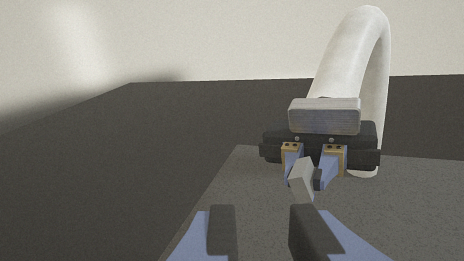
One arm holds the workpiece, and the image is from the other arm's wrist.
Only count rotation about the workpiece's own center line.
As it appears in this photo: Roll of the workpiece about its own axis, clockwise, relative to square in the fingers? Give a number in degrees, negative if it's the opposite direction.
-18
